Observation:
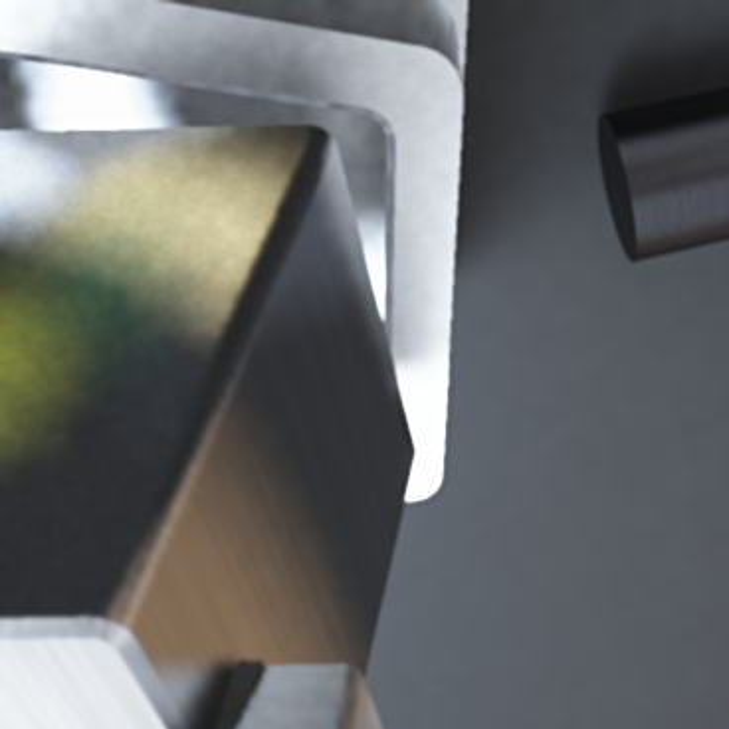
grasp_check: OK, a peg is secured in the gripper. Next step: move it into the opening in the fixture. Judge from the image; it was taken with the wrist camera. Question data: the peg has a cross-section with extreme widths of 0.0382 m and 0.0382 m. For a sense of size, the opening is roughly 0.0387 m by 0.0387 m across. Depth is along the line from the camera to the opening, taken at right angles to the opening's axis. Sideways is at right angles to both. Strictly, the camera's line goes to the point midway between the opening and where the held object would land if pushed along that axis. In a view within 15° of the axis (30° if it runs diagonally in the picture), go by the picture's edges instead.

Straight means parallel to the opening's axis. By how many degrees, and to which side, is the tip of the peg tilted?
6° to the right
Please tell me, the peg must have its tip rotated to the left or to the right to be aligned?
To the left.
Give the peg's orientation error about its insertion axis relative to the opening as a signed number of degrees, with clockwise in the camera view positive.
-13°
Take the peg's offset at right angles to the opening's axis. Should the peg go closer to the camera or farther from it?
Farther
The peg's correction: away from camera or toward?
Away from the camera.
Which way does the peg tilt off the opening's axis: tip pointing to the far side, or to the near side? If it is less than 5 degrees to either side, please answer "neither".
near side
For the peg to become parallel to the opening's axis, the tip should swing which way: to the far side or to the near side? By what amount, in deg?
far side, 9 degrees
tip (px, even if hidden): [198, 313]
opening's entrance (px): [198, 280]
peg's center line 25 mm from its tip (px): [124, 468]
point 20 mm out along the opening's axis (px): [172, 374]
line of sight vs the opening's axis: 27 degrees
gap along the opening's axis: 8.1 mm
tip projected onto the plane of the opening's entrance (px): [207, 278]
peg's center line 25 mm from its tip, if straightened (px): [163, 446]
